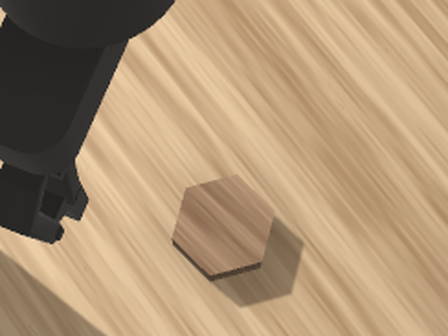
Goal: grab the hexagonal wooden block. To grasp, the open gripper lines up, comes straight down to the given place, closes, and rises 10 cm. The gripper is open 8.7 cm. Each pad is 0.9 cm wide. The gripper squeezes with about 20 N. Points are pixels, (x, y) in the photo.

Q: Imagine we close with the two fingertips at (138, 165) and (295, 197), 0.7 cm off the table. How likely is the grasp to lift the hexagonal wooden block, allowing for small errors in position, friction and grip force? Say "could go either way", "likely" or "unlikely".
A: unlikely
